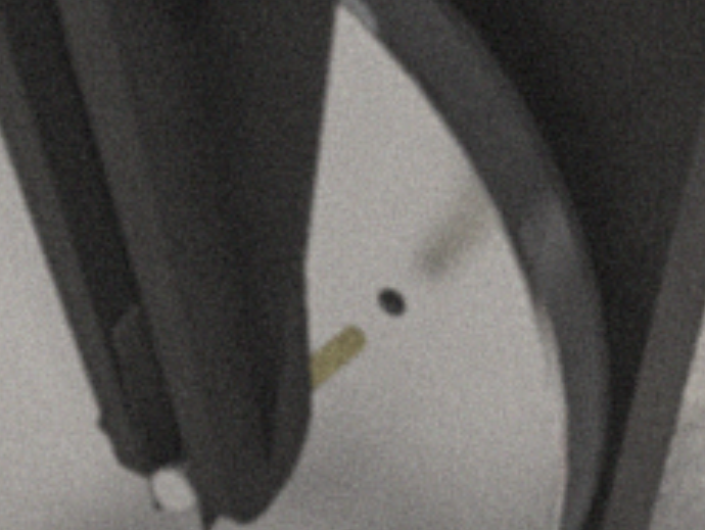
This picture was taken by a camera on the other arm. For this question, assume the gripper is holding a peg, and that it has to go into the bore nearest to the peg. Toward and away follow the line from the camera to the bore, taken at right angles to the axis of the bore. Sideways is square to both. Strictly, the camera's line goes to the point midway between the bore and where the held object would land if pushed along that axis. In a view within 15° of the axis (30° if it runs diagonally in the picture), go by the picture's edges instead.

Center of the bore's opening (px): (392, 302)
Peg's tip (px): (354, 338)
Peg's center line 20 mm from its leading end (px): (279, 401)
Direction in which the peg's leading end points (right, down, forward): [0.49, -0.37, 0.79]
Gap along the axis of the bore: 10.7 mm
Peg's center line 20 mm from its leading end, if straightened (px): (277, 413)
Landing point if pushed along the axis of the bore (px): (392, 302)
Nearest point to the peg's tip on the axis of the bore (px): (354, 338)
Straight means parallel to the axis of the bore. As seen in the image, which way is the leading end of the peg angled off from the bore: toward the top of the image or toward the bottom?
bottom
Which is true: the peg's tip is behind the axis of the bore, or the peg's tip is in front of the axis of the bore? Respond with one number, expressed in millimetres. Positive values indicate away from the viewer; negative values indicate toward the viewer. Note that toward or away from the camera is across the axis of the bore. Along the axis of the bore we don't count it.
0.0
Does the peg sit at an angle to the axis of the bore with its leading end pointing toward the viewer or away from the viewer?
Away
